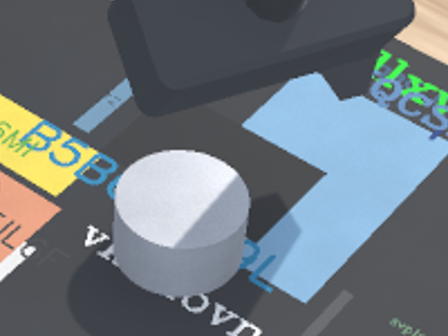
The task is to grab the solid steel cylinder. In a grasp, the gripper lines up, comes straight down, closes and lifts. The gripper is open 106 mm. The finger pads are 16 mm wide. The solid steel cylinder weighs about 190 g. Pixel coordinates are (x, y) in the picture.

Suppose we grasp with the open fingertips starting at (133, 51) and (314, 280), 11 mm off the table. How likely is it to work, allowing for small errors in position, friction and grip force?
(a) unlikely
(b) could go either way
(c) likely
a
